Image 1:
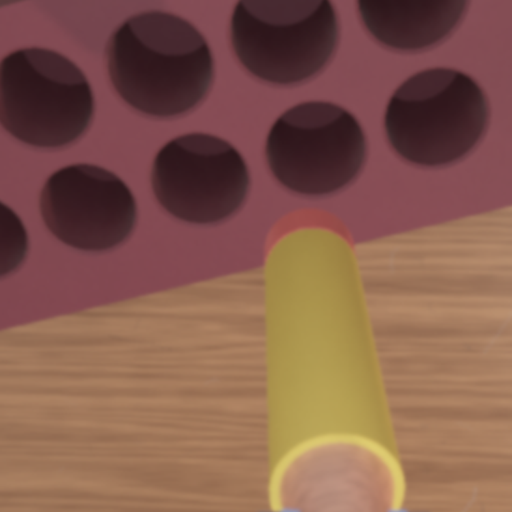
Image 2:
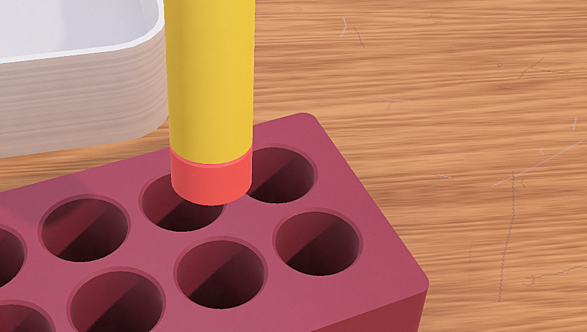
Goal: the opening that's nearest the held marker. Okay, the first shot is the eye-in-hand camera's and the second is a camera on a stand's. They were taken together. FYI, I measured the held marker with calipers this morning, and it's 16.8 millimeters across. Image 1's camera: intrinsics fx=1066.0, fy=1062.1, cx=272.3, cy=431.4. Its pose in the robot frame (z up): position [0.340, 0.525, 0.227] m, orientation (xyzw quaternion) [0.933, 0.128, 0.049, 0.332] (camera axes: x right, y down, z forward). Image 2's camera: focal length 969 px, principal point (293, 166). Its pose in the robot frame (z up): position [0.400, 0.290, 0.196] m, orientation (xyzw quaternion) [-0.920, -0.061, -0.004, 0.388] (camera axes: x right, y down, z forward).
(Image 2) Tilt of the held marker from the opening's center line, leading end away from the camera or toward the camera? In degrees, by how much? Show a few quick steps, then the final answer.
If it were straight, the held marker would be seen about 44° from end-on
It's seen about 52° from end-on
Its rear end leans 52 - 44 = 8° away from the camera, so its leading end points toward the camera
=> 8° toward
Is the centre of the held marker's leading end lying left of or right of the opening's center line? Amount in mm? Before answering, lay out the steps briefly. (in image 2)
Leading end at (211, 183), opening at (220, 271)
Gap along the axis ≈ 34.3 mm
Pushed straight in, it lands at (212, 285)
Its miss has a component of 8.5 px left
Scale that way ≈ 4.25 px/mm
Offset = 8.5 / 4.25 = 2.0 mm
=> 2.0 mm left
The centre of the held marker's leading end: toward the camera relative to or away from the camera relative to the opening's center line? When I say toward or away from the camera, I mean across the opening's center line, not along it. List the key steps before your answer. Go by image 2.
Image 2: leading end at (211, 183), opening at (220, 271)
Image 1: leading end at (308, 249), opening at (315, 151)
Let g be the gap along the axis, d the offset away from image 2's camera, and s the offset to the right in image 2
s ≈ -2.0 mm
In image 2 it looks 18.4 mm out along the axis: 0.63 g + 0.77 d + 0.01 s = 18.4
In image 1 it looks 17.7 mm out along the axis: 0.42 g - 0.89 d + 0.19 s = 17.7
Solving: g = 34.3 mm, d = -4.1 mm
=> toward
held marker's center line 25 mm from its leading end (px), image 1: (315, 305)
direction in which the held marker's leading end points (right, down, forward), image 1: [-0.02, -0.52, 0.85]
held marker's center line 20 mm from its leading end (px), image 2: (210, 103)
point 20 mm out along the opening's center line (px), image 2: (220, 214)
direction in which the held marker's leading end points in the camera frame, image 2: [-0.04, 0.80, 0.60]
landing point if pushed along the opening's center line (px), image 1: (303, 169)
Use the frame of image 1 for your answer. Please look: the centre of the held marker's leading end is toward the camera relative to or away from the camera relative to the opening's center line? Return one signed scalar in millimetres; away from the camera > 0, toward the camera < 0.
3.8
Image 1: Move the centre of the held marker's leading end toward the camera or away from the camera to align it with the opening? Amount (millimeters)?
3.8 mm toward
